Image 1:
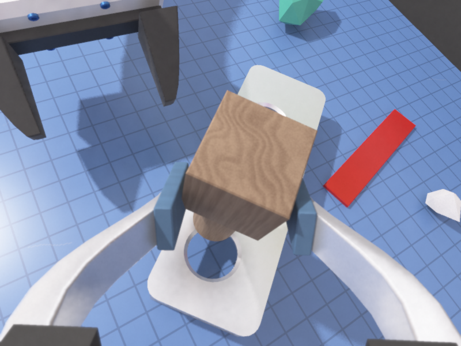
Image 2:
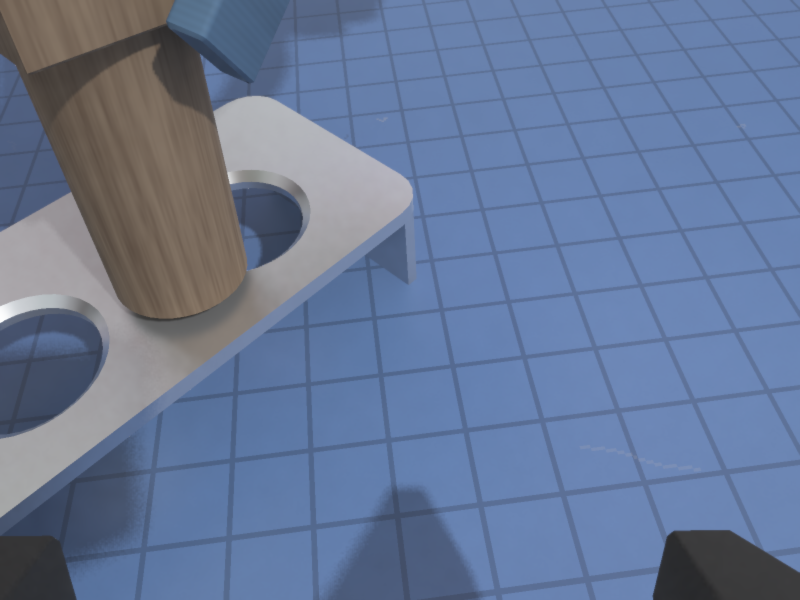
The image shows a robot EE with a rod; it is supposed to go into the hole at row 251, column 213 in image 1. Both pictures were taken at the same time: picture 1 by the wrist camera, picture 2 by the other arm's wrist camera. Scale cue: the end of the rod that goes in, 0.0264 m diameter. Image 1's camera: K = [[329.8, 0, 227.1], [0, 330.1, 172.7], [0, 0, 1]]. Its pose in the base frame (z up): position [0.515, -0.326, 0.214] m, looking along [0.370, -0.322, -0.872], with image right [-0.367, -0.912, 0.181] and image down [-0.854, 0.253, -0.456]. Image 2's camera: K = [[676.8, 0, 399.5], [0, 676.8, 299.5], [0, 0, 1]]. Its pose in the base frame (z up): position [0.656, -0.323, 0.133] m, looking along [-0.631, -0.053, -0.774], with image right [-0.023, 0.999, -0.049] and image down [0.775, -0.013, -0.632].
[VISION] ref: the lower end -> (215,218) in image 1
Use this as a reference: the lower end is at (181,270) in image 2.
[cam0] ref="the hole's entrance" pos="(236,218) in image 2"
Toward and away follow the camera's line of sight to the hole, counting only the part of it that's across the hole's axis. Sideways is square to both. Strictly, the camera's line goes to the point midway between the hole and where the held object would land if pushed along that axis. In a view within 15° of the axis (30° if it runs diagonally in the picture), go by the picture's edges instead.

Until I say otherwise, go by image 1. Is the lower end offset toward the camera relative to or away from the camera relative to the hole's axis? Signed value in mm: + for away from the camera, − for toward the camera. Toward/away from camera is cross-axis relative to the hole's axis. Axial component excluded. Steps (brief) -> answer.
Image 1: lower end at (215,218), hole at (213,251)
Image 2: lower end at (181,270), hole at (236,218)
Let g be the gap along the axis, d the offset away from image 1's camera, and s the offset to the right in image 1
s ≈ -7.3 mm
In image 1 it looks 16.8 mm out along the axis: 0.28 g + 0.96 d + 0.07 s = 16.8
In image 2 it looks -7.0 mm out along the axis: 0.75 g - 0.24 d + 0.62 s = -7.0
Solving: g = 2.3 mm, d = 17.4 mm
Final answer: +17.4
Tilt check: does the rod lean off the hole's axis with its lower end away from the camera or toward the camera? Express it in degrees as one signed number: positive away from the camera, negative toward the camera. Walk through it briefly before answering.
If it were straight, the rod would be seen about 21° from end-on
It's seen about 16° from end-on
Its tail end leans 21 - 16 = 5° toward the camera, so its lower end points away from the camera
Final answer: +5
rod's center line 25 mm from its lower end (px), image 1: (222,206)
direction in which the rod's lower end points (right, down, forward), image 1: [-0.18, 0.37, 0.91]
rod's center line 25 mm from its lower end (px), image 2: (147,167)
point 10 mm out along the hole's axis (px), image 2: (225,183)
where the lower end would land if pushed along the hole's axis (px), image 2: (184,277)
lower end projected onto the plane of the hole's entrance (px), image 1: (215,219)
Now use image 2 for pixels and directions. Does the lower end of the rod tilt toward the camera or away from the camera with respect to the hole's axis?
toward
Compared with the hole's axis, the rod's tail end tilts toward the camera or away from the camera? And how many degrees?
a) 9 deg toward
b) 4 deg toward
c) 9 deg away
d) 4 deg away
d
